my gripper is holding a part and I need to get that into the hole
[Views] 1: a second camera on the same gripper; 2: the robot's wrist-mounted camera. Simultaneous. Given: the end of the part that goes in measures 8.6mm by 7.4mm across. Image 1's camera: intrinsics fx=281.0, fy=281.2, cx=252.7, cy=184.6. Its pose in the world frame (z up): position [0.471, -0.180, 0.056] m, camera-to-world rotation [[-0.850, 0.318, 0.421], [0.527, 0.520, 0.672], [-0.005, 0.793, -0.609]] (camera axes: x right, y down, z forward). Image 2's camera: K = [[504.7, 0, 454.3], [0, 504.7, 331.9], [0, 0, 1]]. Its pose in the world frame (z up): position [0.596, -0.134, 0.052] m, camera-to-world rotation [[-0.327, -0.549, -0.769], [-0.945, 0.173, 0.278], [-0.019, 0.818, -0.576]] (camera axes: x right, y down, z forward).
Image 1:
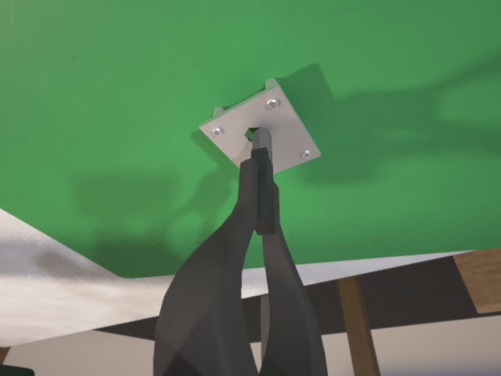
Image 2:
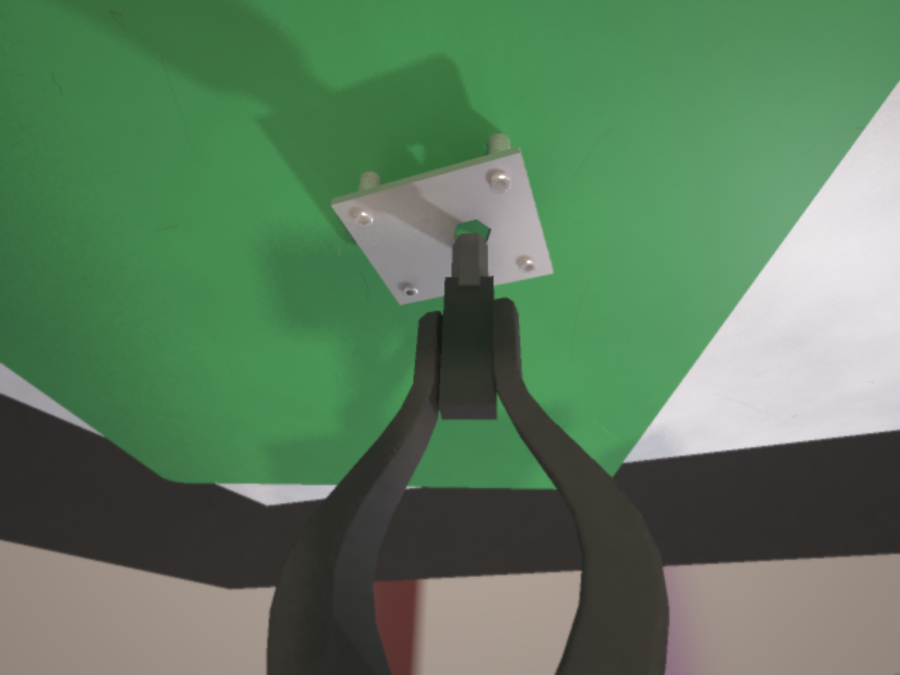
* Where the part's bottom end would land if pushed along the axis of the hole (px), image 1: x=262, y=134
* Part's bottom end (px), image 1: x=262, y=134

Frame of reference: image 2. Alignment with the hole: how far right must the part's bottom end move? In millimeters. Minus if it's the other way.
0.5

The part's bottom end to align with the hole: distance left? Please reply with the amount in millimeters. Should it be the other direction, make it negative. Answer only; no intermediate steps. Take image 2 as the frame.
-0.5
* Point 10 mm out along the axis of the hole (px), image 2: x=472, y=265
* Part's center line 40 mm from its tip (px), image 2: x=468, y=387
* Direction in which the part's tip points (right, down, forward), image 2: [0.02, -0.81, 0.59]

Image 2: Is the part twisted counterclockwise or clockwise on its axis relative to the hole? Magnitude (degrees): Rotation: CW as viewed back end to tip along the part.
Clockwise, 16°
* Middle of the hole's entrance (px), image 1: x=254, y=134
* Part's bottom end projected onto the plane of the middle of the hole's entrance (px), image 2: x=470, y=243
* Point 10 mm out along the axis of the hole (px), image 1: x=254, y=151
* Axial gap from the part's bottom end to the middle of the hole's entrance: 0.2 mm
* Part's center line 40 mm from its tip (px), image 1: x=262, y=213
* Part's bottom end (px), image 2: x=470, y=244

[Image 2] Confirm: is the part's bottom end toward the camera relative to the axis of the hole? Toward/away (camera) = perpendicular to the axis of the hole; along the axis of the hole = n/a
No

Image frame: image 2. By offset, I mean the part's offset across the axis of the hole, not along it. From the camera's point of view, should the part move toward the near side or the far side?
Toward the near side.

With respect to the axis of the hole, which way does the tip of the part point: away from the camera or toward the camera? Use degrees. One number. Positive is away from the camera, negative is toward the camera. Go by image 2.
1
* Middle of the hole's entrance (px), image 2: x=472, y=233
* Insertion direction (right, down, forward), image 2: [0.02, -0.82, 0.58]
